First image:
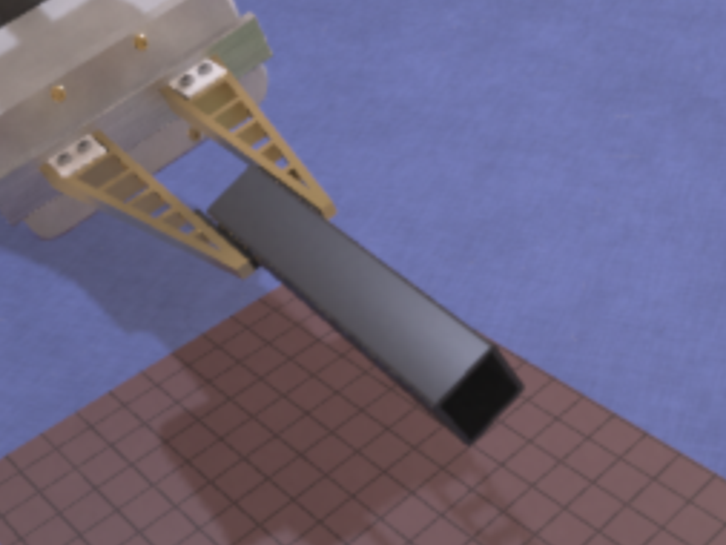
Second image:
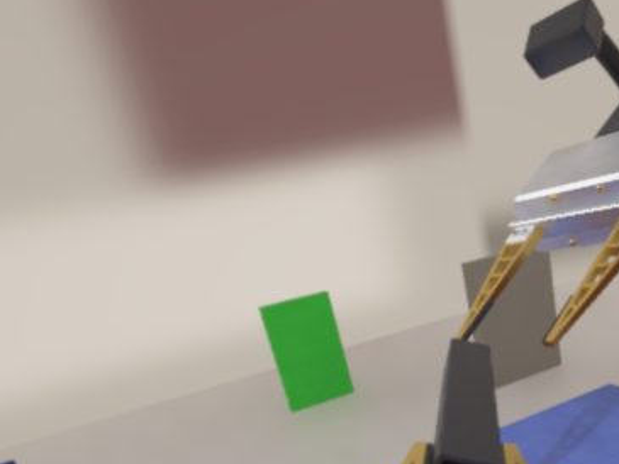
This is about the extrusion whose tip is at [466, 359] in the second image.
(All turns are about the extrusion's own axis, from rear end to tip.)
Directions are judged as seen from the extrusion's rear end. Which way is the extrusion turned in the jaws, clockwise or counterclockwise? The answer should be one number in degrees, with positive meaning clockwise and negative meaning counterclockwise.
12
